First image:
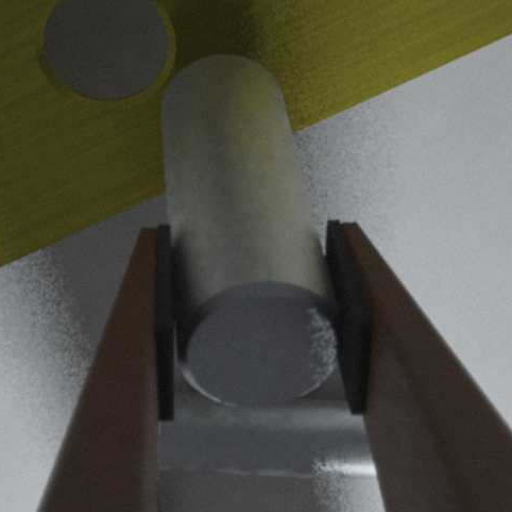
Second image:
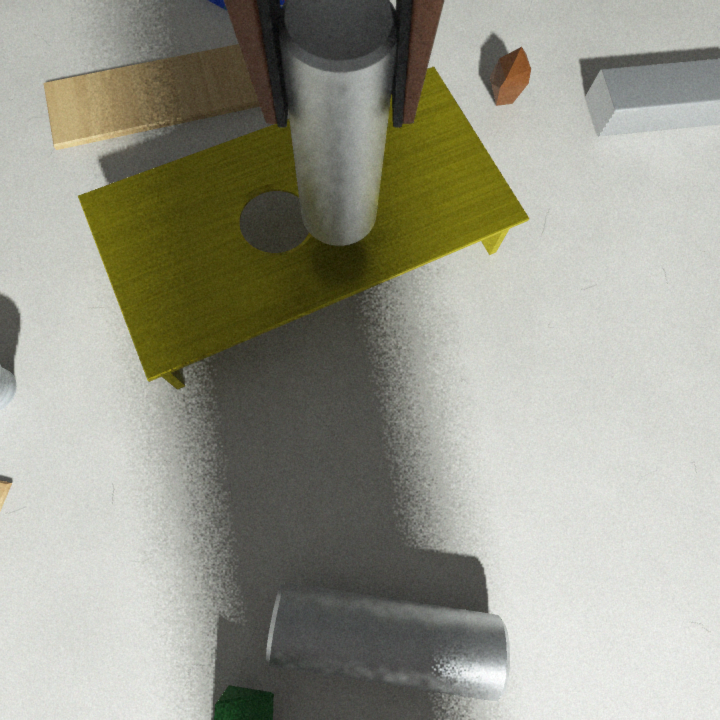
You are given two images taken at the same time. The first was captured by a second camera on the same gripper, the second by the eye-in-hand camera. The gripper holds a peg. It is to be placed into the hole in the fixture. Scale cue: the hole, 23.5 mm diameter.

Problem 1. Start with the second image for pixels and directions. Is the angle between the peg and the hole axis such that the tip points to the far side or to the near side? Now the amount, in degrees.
0°

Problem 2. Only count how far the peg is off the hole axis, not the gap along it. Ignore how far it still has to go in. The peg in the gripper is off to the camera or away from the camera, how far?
To the camera, 9.0 mm.

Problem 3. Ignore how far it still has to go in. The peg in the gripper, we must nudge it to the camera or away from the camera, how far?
Away from the camera, 9.0 mm.

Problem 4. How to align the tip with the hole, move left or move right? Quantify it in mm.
Left, 19.8 mm

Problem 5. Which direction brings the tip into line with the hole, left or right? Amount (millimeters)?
Left, 19.8 mm
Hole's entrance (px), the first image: (105, 47)
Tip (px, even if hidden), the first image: (222, 108)
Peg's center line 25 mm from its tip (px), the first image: (234, 183)
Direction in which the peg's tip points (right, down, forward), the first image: [-0.07, -0.64, 0.76]
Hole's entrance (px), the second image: (275, 218)
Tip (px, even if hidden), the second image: (339, 214)
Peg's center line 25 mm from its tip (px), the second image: (338, 161)
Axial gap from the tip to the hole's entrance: 13.8 mm
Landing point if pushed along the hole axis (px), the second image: (339, 237)
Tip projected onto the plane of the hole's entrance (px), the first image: (216, 73)
